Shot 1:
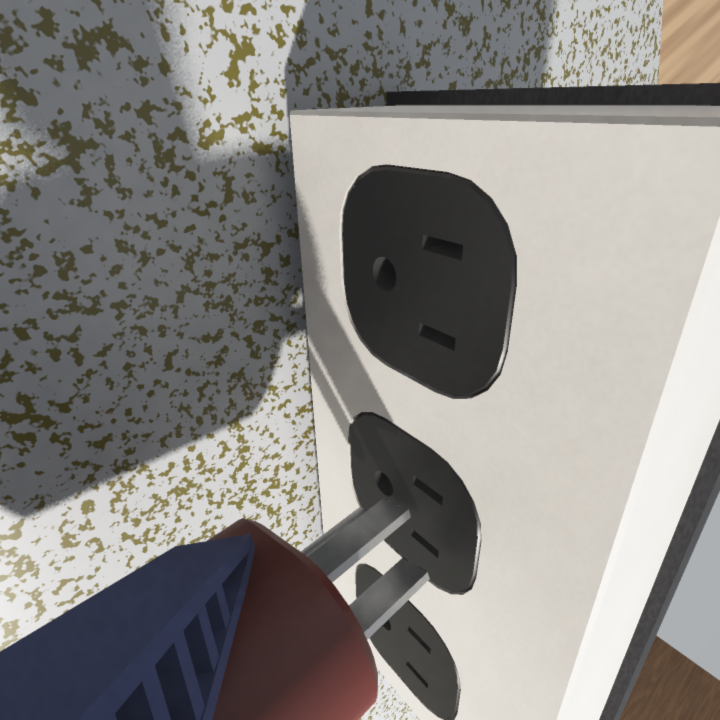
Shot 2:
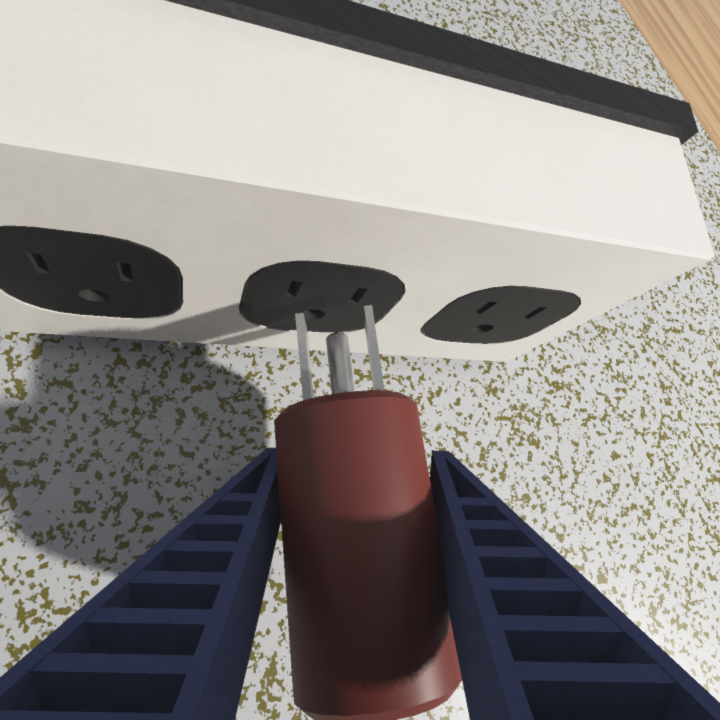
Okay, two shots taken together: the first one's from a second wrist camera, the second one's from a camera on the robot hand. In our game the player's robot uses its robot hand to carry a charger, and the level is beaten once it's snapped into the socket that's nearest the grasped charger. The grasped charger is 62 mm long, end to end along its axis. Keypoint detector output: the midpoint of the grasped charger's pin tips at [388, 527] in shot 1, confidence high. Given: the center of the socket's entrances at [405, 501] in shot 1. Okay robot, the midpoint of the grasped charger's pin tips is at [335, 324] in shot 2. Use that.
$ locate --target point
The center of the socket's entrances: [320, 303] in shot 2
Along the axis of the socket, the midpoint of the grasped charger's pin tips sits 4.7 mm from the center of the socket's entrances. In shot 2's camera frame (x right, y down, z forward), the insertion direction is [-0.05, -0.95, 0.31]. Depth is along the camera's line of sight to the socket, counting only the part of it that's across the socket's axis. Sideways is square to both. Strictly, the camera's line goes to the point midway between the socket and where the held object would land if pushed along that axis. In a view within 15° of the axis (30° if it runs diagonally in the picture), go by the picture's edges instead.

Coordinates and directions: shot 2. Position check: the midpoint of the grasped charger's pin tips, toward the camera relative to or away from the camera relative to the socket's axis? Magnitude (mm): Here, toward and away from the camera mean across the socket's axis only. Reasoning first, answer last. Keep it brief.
Shot 2: tip at [335, 324], socket at [320, 303]
Shot 1: tip at [388, 527], socket at [405, 501]
Let g be the gap along the axis, d the offset away from shot 2's camera, and s the offset to the right in shot 2
s ≈ 3.0 mm
In shot 2 it looks 4.4 mm out along the axis: 0.91 g + 0.41 d - 0.01 s = 4.4
In shot 1 it looks 2.1 mm across the axis (down is positive): -0.63 d + 0.78 s = 2.1
Solving: g = 4.7 mm, d = 0.4 mm
Final answer: 0.4 mm away
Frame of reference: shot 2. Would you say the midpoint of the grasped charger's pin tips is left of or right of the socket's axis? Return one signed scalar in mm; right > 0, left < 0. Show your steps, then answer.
Tip at [335, 324], socket at [320, 303]
Gap along the axis ≈ 4.7 mm
Pushed straight in, it lands at [334, 303]
Its miss has a component of 14.7 px right
Scale that way ≈ 4.95 px/mm
Offset = 14.7 / 4.95 = 3.0 mm
Final answer: +3.0
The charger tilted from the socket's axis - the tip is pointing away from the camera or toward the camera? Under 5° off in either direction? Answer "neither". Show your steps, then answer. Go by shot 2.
If it were straight, the charger would be seen about 68° from end-on
It's seen about 67° from end-on
Its back end leans 68 - 67 = 1° toward the camera, so its tip points away from the camera
Final answer: neither
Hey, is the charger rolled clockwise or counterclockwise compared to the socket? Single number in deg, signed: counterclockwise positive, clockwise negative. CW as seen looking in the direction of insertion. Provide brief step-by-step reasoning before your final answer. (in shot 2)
Across its tip, its midline runs from [300, 329] to [370, 320]
Matched to the socket, that would run from [300, 324] to [368, 325]
So it's rolled about 18° counterclockwise
Final answer: +18
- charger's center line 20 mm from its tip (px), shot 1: [297, 601]
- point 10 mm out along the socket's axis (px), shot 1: [363, 529]
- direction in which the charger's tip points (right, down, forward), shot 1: [0.74, -0.39, 0.55]
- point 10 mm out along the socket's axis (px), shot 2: [321, 350]
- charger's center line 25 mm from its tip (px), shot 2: [350, 450]
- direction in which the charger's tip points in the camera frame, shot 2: [-0.13, -0.94, 0.32]
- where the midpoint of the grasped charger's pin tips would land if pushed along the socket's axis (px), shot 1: [406, 514]
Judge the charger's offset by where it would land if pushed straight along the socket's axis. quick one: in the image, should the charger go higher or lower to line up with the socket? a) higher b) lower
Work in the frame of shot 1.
a
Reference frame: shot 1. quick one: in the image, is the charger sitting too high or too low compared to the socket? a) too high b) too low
b
